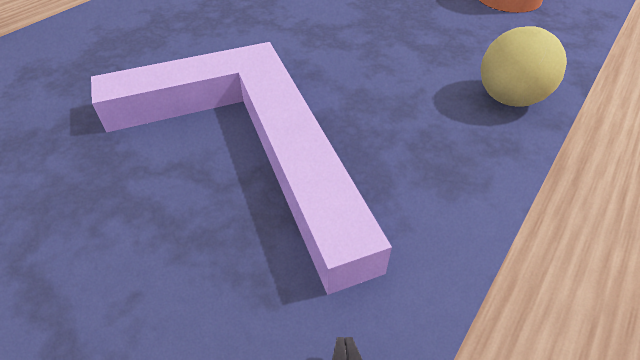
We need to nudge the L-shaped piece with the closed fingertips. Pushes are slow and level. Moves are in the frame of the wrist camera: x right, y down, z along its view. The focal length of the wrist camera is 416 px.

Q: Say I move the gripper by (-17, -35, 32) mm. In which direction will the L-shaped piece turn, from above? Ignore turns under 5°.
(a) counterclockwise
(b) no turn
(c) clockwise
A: b
